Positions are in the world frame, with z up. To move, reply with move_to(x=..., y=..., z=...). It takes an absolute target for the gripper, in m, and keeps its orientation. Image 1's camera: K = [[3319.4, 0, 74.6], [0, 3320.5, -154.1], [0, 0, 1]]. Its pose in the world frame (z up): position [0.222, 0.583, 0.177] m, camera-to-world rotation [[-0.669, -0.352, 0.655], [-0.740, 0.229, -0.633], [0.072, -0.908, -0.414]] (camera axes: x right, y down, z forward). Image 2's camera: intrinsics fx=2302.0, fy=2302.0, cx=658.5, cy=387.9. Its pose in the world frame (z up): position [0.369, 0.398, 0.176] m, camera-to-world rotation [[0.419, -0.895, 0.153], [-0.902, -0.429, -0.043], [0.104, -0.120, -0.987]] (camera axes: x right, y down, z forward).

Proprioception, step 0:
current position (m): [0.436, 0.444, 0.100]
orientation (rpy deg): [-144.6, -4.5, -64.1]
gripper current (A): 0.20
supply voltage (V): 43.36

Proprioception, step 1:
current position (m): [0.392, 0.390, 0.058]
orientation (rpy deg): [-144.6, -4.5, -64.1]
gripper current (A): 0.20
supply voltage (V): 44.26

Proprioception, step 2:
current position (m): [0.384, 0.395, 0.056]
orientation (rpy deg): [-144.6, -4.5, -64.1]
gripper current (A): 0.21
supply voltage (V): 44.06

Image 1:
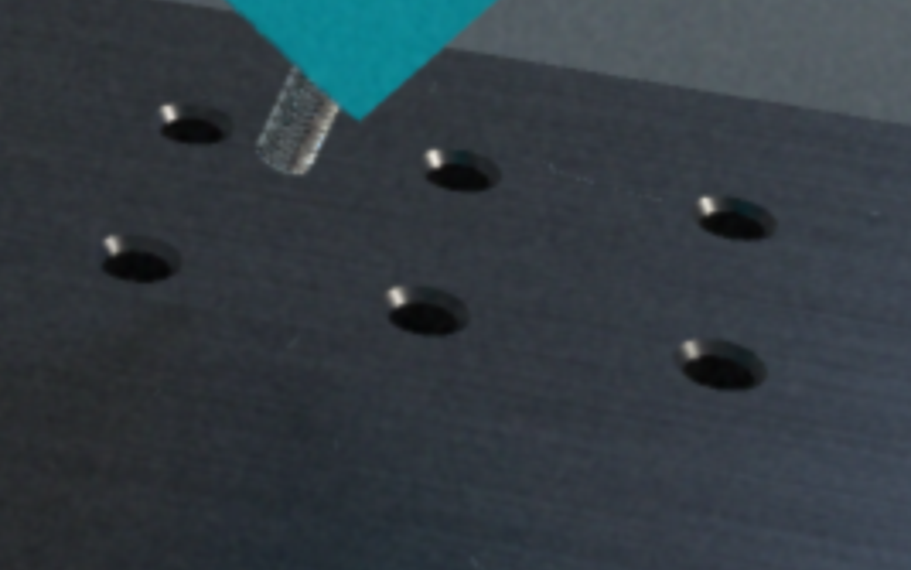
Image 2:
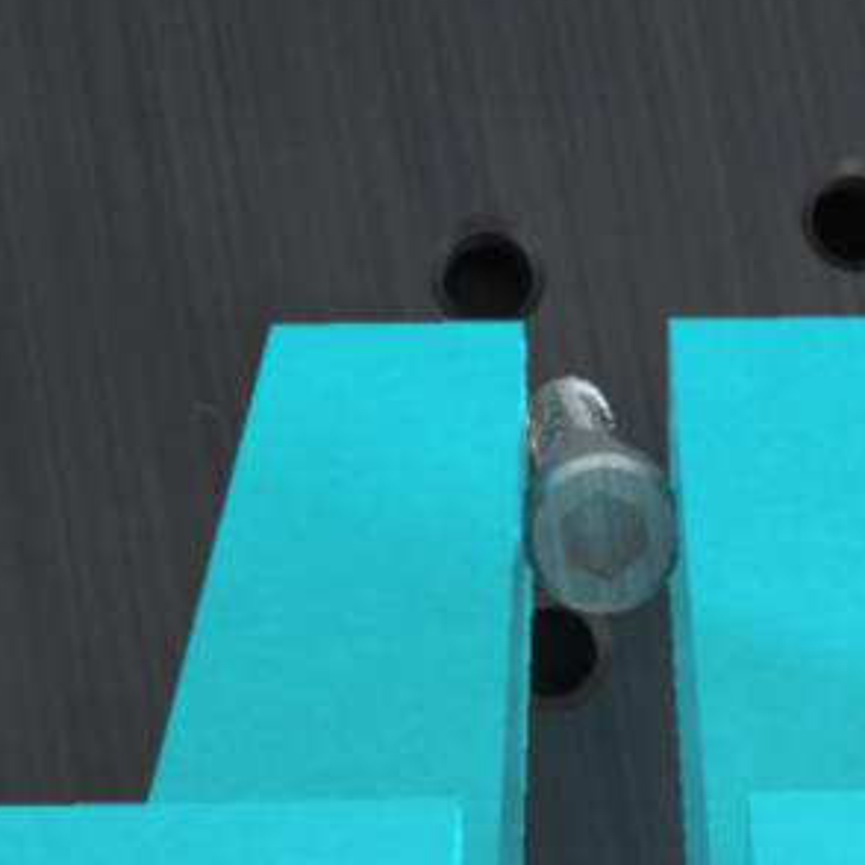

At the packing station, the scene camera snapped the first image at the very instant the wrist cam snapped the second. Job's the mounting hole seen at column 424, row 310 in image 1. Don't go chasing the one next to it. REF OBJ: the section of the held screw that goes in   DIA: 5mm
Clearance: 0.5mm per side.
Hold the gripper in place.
move_to(x=0.384, y=0.395, z=0.056)
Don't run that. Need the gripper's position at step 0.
[0.436, 0.444, 0.100]
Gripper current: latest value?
0.21 A
